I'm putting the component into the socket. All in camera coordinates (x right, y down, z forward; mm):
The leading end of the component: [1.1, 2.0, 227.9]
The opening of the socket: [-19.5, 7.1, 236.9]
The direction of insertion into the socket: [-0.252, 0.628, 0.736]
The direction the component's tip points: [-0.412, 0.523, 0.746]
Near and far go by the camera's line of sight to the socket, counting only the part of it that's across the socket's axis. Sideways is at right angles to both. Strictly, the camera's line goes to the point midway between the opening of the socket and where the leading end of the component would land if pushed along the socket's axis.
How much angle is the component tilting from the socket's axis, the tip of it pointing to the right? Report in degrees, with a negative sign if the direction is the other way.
-10.7

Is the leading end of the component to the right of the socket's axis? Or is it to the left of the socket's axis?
right

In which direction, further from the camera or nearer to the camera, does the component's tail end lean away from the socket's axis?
nearer
